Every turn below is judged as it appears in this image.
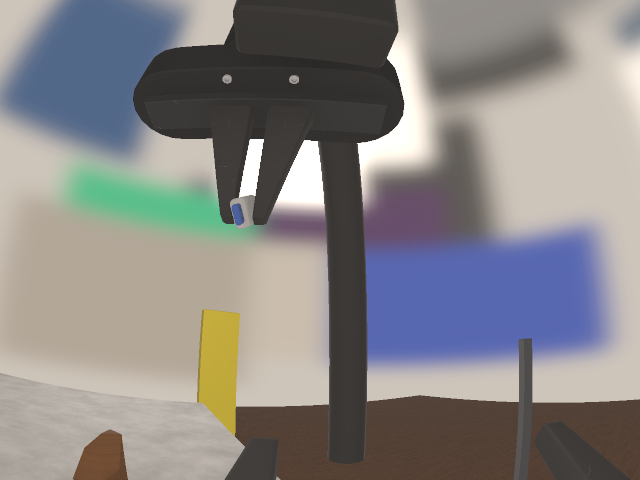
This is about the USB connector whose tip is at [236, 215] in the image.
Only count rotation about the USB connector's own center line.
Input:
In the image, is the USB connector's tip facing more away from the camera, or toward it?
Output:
Toward
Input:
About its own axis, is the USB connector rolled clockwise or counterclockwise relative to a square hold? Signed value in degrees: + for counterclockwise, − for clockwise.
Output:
+16
